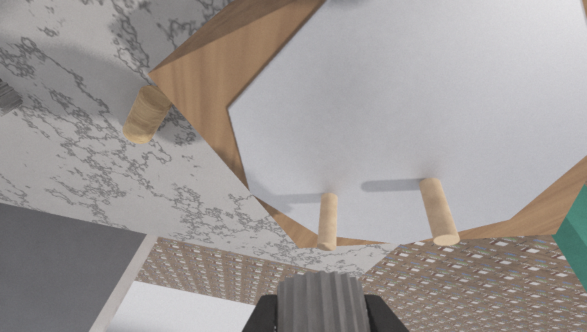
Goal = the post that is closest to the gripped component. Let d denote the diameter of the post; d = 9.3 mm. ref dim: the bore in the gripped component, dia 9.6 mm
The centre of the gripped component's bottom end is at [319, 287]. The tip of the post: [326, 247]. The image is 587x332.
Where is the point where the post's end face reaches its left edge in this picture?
[316, 246]

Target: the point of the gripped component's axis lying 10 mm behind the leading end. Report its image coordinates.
[320, 311]

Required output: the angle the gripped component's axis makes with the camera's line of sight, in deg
72

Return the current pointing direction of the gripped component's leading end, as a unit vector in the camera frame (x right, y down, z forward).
[0.00, -0.71, 0.70]

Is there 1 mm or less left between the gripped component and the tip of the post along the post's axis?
no

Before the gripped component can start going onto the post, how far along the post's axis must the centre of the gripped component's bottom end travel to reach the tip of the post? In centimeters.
1.68 cm

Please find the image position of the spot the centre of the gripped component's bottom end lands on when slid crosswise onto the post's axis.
[324, 283]

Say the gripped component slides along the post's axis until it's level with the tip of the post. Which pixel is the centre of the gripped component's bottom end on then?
[321, 251]

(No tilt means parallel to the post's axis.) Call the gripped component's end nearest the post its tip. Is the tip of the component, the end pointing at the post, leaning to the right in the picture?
No

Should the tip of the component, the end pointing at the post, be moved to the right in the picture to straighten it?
Yes

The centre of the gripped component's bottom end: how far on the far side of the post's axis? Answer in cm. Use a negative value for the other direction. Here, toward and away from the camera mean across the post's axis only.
0.59

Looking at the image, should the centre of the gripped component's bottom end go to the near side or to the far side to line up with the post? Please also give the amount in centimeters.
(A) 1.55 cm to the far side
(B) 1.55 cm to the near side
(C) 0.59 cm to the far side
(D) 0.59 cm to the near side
D

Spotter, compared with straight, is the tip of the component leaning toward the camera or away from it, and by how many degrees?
Away from the camera, 2°

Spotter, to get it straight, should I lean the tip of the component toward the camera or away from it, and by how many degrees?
Toward the camera, 2°
